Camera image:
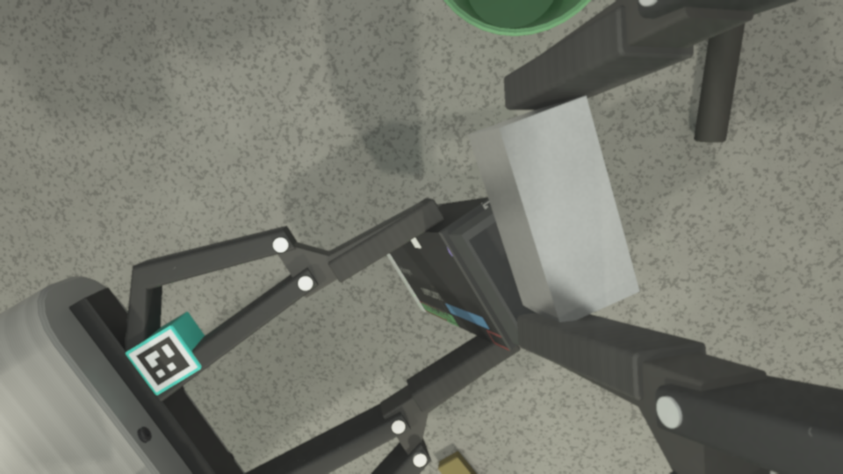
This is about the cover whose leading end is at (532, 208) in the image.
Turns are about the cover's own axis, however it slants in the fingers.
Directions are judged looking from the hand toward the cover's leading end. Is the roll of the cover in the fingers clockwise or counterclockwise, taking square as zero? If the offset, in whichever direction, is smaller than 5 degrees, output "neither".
counterclockwise

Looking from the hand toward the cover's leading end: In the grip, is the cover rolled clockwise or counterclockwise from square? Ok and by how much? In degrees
counterclockwise, 18 degrees

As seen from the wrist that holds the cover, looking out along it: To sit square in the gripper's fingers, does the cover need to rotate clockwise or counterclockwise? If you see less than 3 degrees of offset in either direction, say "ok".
clockwise
